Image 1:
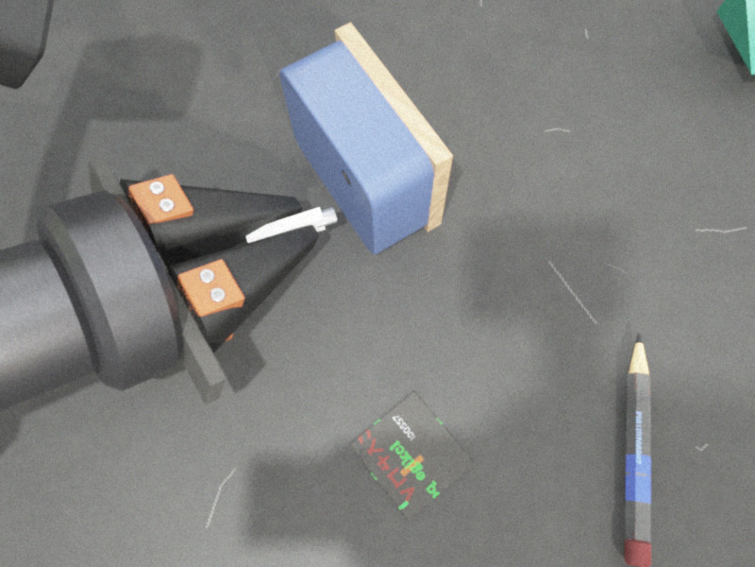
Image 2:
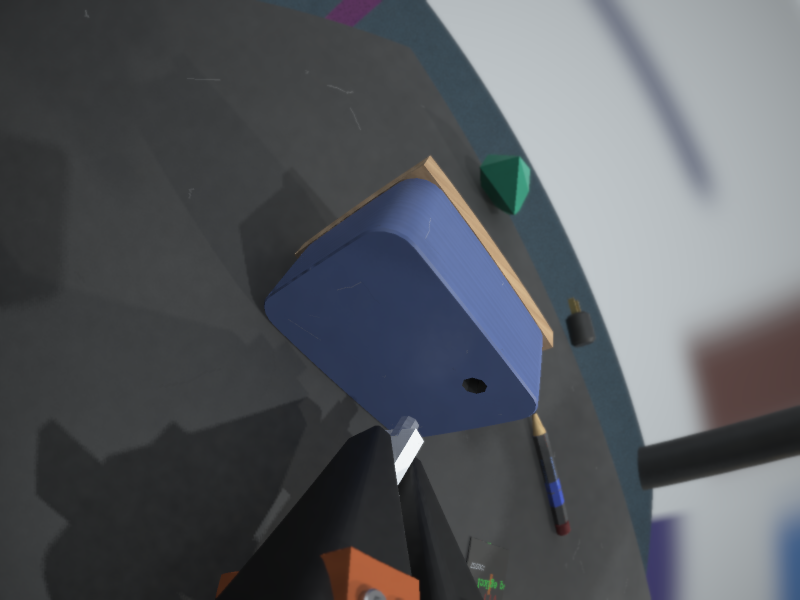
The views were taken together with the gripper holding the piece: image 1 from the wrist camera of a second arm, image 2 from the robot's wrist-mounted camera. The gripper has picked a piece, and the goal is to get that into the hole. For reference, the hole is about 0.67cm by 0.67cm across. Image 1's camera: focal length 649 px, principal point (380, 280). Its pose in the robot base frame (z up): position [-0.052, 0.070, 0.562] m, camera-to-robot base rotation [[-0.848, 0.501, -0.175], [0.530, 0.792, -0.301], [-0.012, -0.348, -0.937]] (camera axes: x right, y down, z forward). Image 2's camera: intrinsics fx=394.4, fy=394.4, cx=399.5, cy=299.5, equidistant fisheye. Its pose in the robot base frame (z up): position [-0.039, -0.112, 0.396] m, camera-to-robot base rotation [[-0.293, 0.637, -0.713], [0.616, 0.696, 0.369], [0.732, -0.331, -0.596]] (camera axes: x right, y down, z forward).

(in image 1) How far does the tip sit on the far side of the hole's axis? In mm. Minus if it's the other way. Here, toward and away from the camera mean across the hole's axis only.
19.2

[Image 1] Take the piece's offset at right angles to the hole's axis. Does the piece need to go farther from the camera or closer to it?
Closer to the camera, by 19.2 mm.

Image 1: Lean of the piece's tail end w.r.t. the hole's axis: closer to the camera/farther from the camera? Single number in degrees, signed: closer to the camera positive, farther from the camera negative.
-6

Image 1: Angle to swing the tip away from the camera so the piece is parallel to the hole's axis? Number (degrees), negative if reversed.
6

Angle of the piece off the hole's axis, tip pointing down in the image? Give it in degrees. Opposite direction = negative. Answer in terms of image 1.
12

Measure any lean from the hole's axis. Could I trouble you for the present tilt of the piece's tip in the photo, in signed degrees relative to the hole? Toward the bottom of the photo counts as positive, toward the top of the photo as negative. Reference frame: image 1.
+12°

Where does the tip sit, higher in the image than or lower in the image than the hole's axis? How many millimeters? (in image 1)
lower, 10.6 mm

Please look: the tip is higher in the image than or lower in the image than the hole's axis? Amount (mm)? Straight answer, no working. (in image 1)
lower, 10.6 mm
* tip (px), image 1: (335, 214)
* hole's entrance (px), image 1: (346, 177)
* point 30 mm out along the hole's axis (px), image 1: (278, 215)
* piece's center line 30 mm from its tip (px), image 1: (265, 236)
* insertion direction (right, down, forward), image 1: [0.85, -0.50, 0.18]
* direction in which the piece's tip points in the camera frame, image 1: [0.95, -0.31, 0.11]
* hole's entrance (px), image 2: (474, 385)
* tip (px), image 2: (409, 422)
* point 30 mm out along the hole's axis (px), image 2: (450, 484)
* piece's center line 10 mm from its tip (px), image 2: (395, 446)
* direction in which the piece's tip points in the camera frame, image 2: [0.42, -0.46, 0.78]
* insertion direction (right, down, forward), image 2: [0.29, -0.64, 0.71]
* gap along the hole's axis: 7.7 mm
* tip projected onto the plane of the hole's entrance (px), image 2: (416, 402)
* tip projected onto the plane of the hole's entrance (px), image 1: (350, 205)
